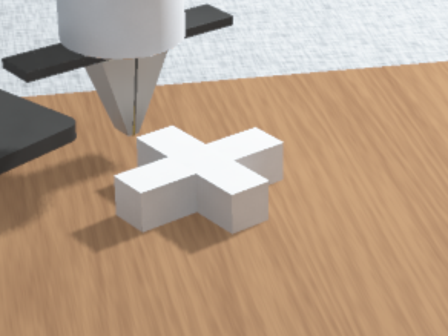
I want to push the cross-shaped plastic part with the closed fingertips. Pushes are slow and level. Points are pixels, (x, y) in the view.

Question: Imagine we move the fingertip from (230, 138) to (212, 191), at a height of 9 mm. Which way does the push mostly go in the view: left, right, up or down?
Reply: down

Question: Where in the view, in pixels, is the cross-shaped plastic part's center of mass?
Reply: (201, 177)

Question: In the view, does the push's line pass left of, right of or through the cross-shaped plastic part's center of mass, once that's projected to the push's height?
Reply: Right of it

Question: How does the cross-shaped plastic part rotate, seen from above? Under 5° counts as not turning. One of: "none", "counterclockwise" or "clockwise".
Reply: clockwise
